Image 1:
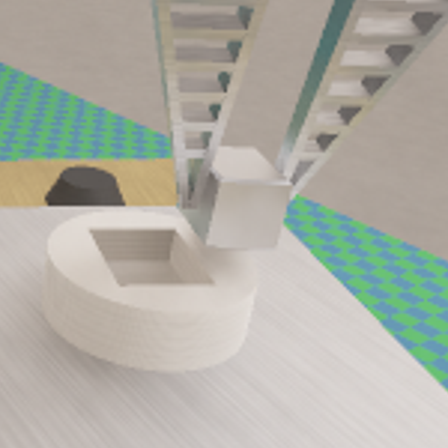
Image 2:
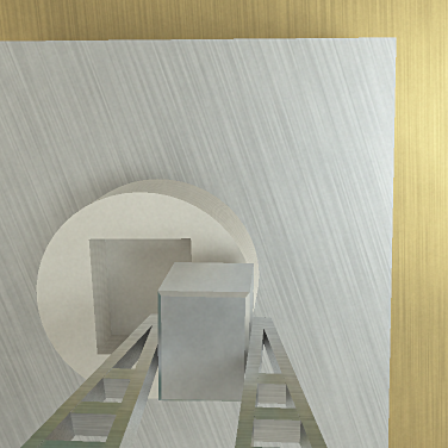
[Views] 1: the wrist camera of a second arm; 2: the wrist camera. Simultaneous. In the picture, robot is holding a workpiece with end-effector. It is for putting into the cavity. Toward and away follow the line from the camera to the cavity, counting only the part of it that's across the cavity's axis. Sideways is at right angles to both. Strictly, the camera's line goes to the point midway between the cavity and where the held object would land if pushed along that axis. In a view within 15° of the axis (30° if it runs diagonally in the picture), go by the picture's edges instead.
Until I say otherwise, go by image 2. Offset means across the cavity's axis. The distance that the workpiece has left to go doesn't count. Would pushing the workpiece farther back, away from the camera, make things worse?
No
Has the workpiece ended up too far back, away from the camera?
No
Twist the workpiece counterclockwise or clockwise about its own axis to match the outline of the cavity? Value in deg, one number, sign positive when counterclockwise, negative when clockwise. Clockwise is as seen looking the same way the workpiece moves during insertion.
+2
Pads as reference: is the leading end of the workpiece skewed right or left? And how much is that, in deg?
Left, 2 degrees
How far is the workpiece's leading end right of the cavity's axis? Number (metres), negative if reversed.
+0.018
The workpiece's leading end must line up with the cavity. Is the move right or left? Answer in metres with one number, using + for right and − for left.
-0.018
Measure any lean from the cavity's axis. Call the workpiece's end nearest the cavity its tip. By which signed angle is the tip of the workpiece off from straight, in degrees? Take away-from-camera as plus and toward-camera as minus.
+2°
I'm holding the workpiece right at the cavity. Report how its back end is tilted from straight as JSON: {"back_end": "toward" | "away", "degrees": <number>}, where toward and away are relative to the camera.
{"back_end": "toward", "degrees": 2}
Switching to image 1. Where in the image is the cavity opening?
(148, 255)
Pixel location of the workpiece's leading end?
(223, 229)
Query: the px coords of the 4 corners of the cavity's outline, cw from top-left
(87, 229), (175, 228), (216, 284), (118, 286)
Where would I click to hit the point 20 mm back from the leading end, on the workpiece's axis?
(238, 166)
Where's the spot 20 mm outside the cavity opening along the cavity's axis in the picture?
(159, 193)
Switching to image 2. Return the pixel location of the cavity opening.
(143, 297)
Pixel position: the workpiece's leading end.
(214, 309)
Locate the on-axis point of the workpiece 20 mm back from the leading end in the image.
(203, 346)
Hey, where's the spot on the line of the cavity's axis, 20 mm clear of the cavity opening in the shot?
(119, 331)
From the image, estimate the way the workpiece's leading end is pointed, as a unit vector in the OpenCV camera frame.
[-0.03, -0.14, 0.99]
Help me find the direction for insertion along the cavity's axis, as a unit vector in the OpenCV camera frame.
[0.01, -0.16, 0.99]
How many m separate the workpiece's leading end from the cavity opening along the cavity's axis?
0.008 m
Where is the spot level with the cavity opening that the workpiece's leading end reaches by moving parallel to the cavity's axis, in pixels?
(219, 297)
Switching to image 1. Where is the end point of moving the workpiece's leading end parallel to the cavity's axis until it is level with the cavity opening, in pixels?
(217, 254)
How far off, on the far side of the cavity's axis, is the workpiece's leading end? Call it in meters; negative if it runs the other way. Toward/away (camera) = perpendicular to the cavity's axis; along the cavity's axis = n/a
+0.009
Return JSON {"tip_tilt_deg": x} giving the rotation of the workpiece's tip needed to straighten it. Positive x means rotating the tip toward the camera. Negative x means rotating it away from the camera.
{"tip_tilt_deg": -2}
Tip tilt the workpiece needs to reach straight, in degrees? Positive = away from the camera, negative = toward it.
+2°
